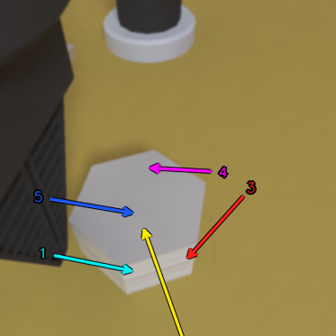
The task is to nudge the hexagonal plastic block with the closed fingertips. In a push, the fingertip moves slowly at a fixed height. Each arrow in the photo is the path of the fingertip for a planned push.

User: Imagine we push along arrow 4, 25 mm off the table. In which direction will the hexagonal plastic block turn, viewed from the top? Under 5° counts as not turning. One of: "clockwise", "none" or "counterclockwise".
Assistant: counterclockwise
